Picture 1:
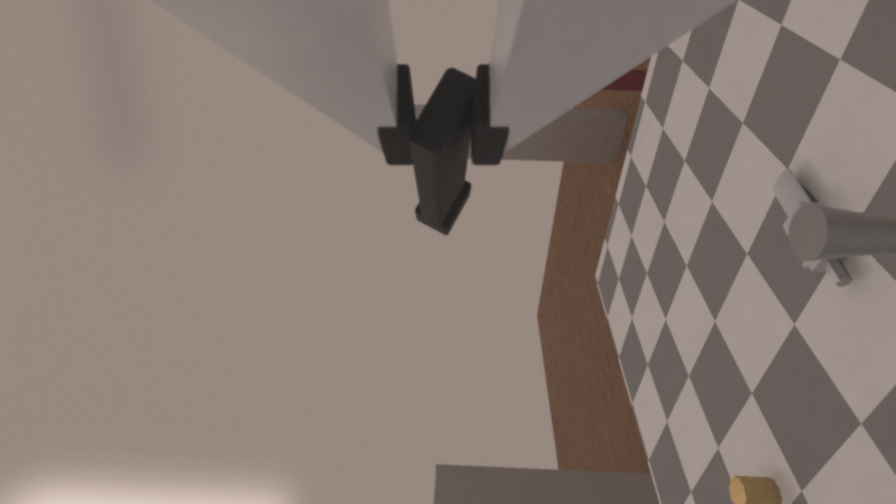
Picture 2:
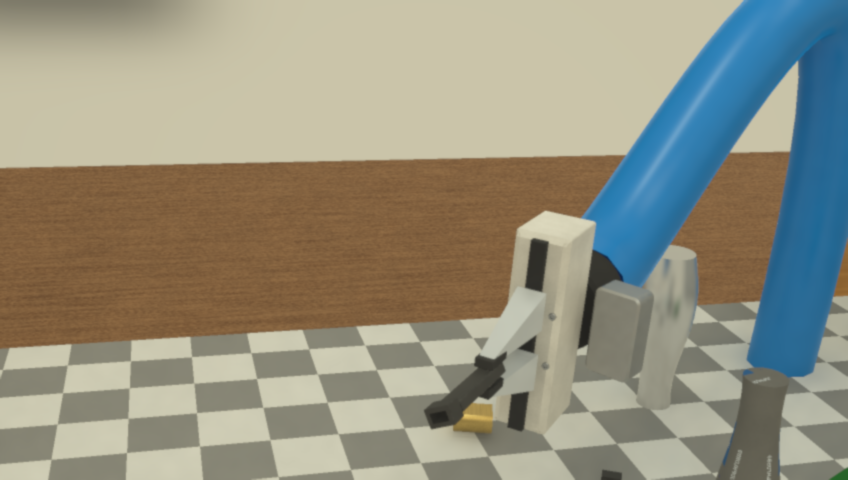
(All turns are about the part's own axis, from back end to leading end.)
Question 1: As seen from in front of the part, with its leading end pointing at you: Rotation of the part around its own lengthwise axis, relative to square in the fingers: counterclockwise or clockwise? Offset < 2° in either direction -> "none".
counterclockwise
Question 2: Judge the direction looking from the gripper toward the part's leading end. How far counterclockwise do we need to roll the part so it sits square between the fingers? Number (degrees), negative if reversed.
28
